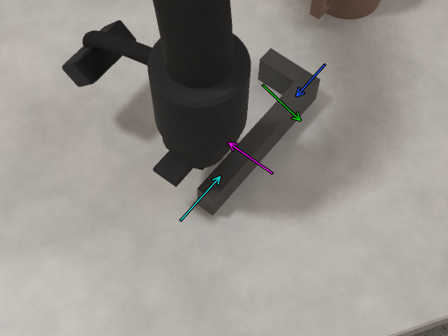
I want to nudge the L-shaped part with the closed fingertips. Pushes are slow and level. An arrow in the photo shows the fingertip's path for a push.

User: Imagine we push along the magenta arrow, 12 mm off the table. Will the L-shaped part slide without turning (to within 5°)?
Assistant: No

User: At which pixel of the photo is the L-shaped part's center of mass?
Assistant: (264, 126)

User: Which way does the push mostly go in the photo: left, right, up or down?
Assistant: left
